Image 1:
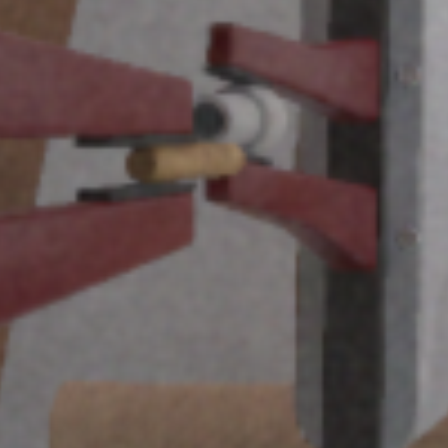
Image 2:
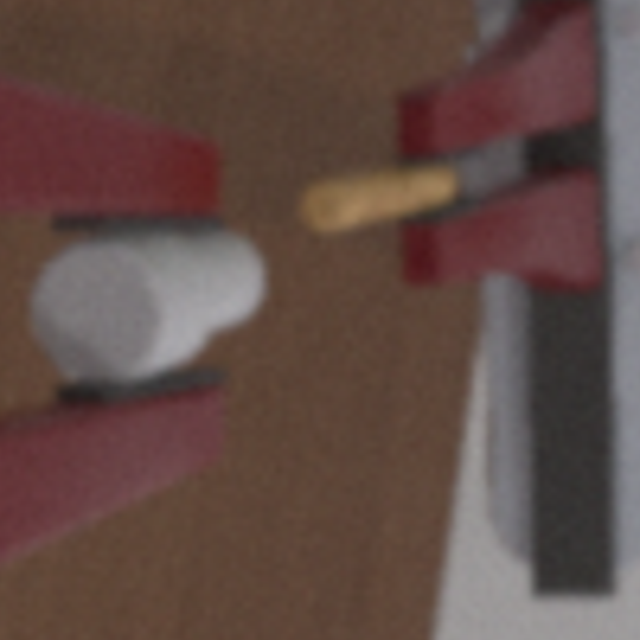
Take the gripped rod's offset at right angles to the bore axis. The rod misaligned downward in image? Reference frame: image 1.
Yes

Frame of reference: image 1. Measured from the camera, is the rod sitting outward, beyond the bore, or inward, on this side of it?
Inward
